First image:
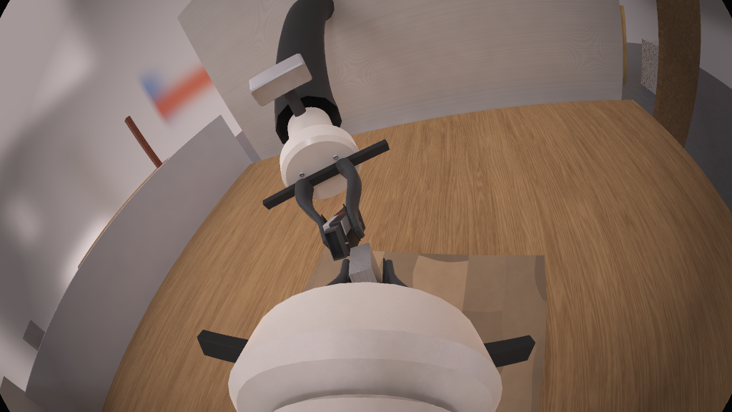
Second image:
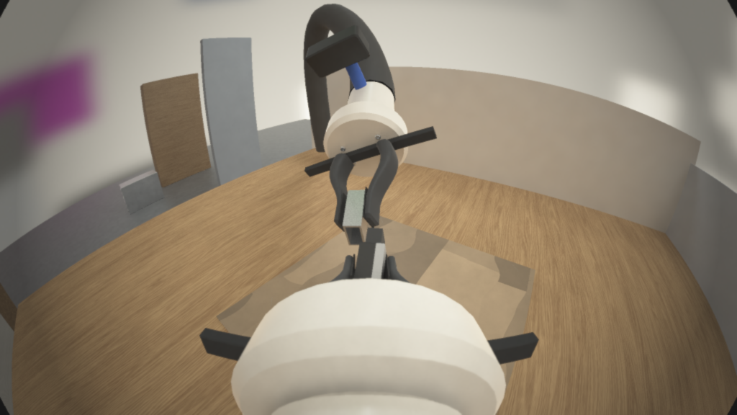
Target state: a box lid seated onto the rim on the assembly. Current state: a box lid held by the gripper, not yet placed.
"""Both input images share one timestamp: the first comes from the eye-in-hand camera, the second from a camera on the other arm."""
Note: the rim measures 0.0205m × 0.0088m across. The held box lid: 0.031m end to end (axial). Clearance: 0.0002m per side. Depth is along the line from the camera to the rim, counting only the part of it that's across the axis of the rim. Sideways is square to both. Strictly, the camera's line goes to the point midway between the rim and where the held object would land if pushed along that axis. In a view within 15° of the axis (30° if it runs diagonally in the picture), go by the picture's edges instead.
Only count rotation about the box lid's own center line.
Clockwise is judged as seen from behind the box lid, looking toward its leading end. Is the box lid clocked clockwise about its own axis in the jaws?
no

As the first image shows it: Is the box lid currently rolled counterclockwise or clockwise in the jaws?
counterclockwise

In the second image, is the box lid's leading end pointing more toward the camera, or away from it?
toward
